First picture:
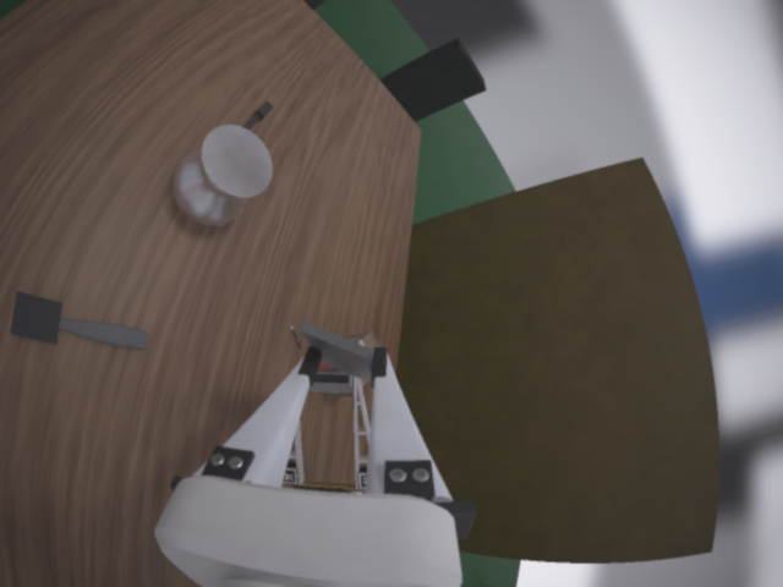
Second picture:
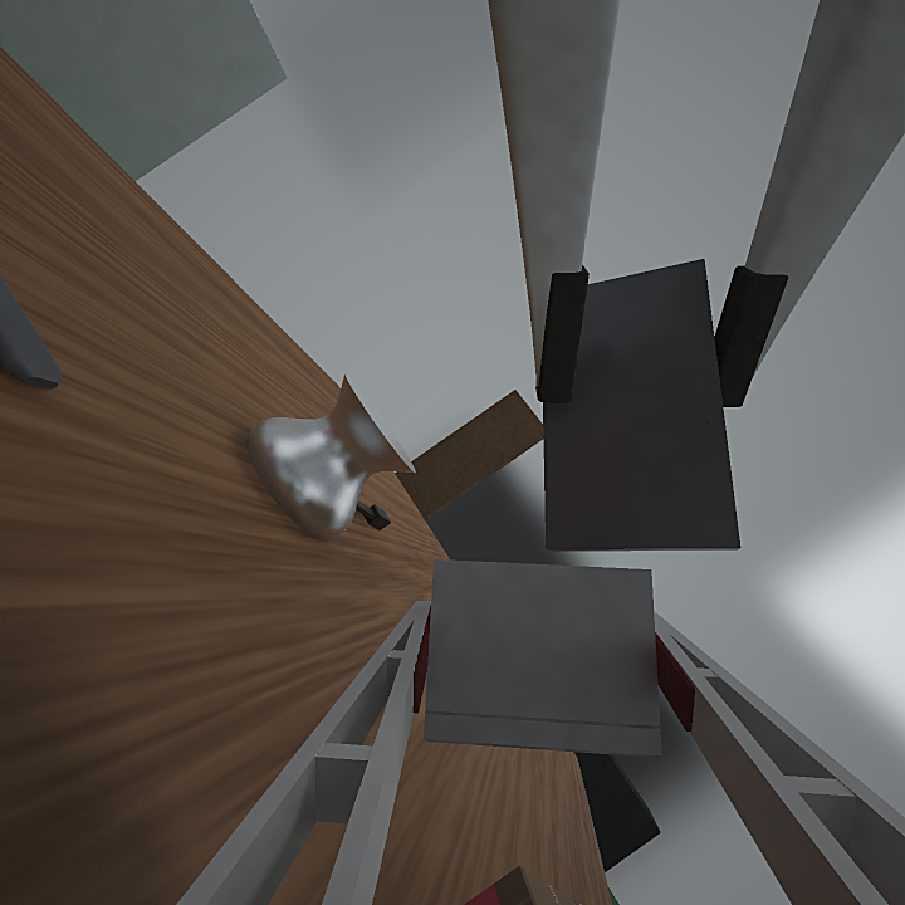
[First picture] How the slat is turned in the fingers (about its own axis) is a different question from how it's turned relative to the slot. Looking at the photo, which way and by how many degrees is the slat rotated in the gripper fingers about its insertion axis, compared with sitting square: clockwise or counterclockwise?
clockwise, 22°
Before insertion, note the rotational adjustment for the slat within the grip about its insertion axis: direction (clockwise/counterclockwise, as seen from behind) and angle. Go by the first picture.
Counterclockwise, 22°
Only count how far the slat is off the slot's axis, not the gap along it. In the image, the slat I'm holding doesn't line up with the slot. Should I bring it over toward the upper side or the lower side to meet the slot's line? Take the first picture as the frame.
lower
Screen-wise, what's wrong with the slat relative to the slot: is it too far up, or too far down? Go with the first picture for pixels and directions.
It's too far up on the screen.
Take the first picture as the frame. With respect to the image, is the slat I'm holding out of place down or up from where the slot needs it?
up
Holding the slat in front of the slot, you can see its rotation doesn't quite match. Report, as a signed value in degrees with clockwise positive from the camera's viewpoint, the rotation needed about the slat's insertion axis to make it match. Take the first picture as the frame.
-22 degrees
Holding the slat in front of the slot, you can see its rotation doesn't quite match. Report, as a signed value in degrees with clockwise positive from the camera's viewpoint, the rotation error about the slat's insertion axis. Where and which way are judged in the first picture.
+22 degrees
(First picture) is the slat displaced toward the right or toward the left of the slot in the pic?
toward the right
